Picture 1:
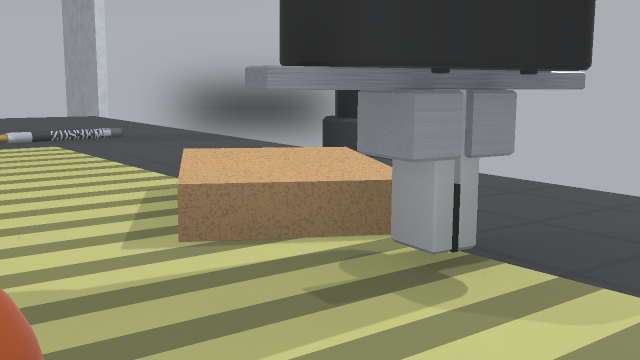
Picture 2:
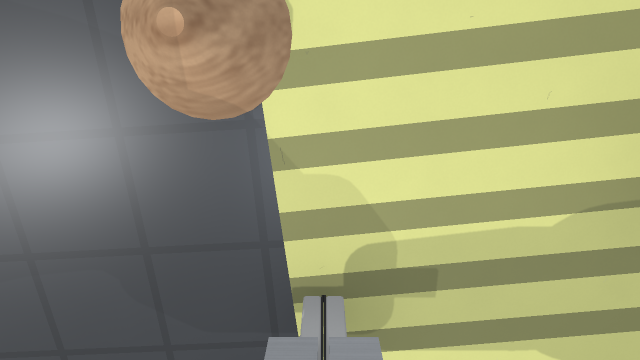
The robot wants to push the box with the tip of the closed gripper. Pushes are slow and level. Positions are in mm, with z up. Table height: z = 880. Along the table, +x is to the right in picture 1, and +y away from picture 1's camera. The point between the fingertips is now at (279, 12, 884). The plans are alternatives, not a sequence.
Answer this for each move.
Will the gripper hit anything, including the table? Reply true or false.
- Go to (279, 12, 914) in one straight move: false
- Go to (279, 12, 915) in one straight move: false
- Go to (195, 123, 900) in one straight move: true
